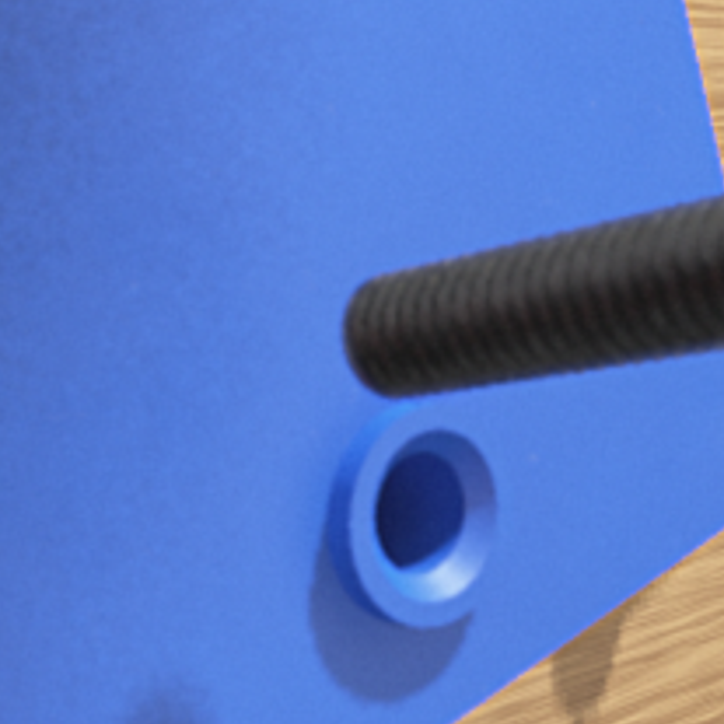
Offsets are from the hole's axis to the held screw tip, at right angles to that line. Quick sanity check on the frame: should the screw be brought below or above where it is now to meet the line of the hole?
Below
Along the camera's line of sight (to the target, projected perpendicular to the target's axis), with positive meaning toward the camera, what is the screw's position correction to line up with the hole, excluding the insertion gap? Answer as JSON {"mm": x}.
{"mm": -16.8}
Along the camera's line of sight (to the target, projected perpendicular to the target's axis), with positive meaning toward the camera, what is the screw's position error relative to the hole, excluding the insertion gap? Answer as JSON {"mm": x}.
{"mm": 16.8}
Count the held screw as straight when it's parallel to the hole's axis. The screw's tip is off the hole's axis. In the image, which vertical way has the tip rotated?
Down
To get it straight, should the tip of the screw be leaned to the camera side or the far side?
Lean it 4° to the camera side.
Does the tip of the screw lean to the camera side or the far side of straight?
It leans to the far side, by 4°.
